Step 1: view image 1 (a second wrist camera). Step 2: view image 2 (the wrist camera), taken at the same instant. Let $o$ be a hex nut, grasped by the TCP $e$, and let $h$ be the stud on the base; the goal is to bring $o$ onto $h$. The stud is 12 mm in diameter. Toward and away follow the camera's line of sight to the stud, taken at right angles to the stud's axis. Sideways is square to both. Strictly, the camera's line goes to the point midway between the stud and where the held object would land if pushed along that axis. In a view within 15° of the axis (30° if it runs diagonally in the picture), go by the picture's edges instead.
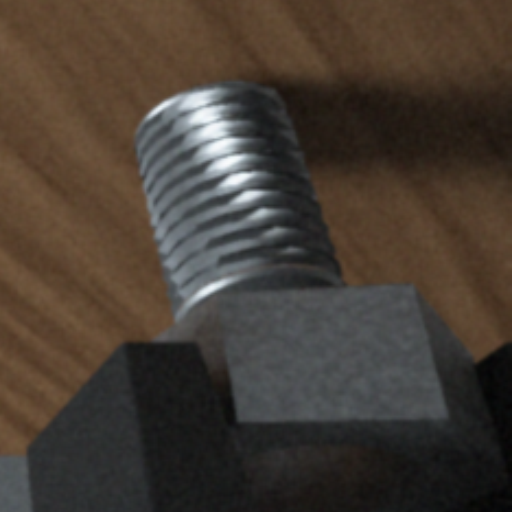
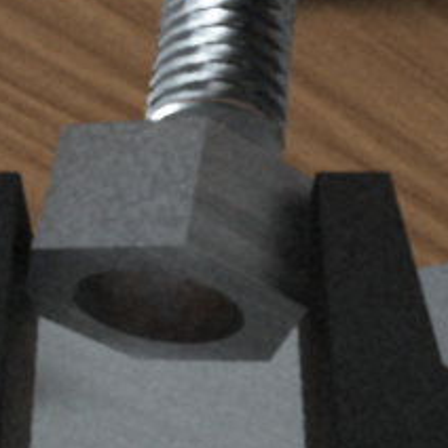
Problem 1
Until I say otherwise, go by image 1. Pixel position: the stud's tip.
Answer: x=260, y=314

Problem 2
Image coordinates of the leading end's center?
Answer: x=284, y=358

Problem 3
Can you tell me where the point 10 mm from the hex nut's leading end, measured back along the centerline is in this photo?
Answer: x=309, y=482

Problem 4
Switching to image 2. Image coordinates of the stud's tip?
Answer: x=212, y=145

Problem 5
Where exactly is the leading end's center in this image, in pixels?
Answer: x=180, y=187

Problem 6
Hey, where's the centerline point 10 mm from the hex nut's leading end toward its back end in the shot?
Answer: x=158, y=306

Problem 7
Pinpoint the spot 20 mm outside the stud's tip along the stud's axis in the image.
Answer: x=186, y=370

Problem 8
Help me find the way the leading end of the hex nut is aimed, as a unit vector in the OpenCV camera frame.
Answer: [0.16, -0.85, 0.49]

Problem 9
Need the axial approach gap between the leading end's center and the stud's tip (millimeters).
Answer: 6.8

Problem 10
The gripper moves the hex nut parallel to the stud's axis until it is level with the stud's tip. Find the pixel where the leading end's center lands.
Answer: x=189, y=114

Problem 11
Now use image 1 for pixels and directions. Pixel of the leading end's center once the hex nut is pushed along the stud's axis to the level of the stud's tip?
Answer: x=262, y=282

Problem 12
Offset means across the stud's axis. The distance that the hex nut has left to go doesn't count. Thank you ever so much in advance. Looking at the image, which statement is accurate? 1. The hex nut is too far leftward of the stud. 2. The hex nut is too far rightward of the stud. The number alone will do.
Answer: 2

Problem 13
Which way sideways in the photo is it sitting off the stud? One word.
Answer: right

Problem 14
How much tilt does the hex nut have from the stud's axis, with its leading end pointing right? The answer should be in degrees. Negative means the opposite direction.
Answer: +4

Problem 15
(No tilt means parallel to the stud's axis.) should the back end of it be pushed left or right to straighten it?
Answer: right

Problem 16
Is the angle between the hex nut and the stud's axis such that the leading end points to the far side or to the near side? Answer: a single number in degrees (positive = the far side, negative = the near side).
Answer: -1

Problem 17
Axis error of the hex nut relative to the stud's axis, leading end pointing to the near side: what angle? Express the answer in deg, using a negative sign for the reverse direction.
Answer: +1

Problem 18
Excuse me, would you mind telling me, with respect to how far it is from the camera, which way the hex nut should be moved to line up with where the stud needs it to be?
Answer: Farther from the camera

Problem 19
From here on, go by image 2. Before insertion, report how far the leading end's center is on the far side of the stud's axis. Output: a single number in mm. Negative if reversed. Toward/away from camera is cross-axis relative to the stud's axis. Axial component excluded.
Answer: -3.9

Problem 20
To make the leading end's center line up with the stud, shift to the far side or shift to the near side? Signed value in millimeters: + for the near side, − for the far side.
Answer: -3.9
